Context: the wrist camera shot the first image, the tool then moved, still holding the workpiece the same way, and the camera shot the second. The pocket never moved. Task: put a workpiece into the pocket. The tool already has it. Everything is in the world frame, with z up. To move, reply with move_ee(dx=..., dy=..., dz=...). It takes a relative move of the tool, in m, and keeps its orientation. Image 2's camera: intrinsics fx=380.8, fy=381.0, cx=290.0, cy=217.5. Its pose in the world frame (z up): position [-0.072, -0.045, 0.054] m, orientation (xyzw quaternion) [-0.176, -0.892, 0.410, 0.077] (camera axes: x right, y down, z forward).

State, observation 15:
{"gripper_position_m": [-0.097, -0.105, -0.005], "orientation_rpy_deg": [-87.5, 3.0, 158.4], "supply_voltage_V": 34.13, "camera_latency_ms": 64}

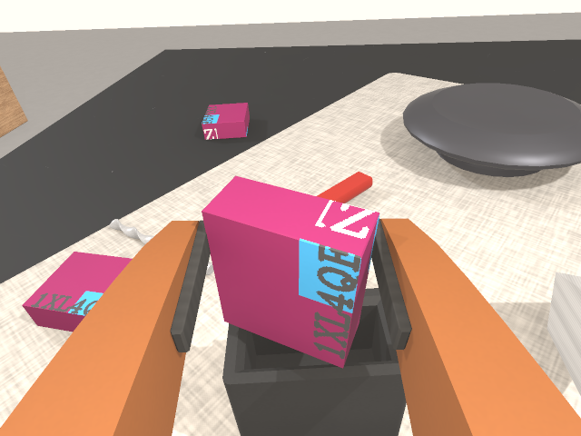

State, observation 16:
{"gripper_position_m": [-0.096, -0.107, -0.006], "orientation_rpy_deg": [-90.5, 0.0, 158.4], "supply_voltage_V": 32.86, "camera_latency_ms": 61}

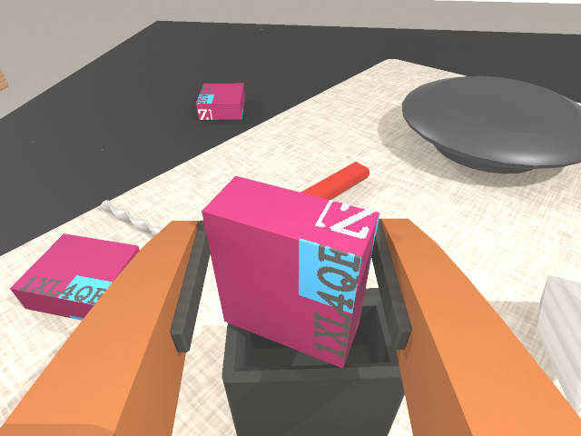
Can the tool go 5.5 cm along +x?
move_ee(dx=0.055, dy=0.000, dz=0.000)

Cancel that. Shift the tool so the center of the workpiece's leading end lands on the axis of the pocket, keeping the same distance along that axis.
move_ee(dx=-0.005, dy=0.004, dz=0.000)
